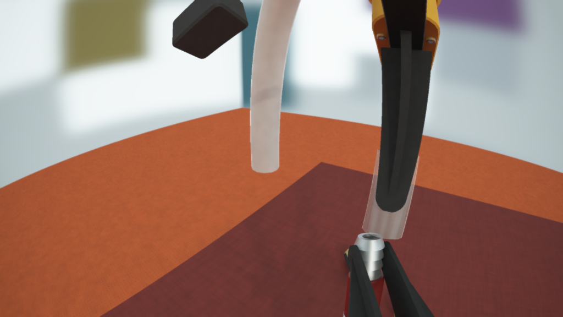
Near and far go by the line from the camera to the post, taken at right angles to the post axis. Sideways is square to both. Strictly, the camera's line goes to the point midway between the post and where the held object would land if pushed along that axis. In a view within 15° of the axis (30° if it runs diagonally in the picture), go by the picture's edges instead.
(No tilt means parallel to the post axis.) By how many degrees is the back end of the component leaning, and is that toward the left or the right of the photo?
11°, toward the right.
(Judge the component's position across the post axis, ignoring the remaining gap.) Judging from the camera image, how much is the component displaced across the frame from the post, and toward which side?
7 mm toward the right
